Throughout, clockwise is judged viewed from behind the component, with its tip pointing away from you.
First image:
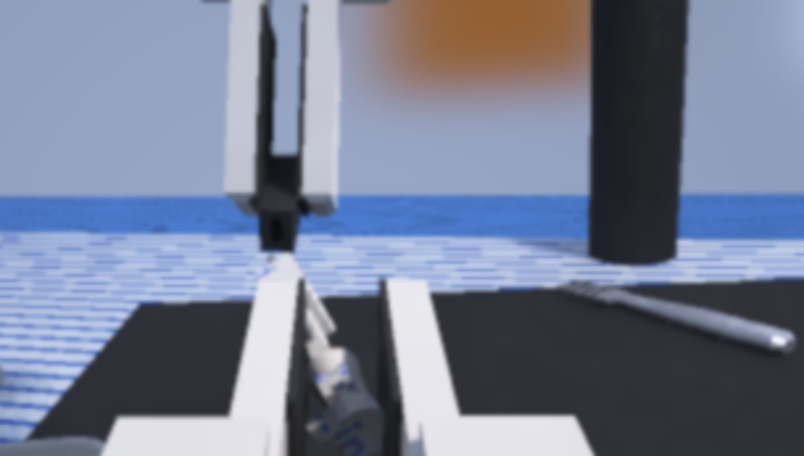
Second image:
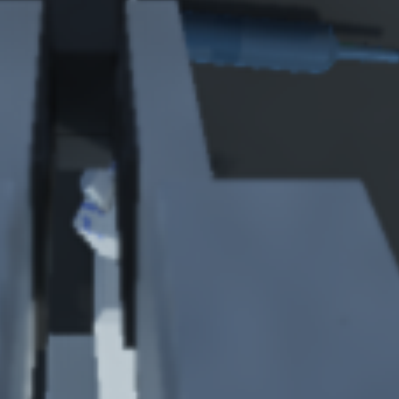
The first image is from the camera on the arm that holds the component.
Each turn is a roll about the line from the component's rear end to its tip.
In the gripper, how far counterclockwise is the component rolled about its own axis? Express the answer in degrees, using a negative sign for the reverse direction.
+25

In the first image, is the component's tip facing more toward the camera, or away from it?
Away
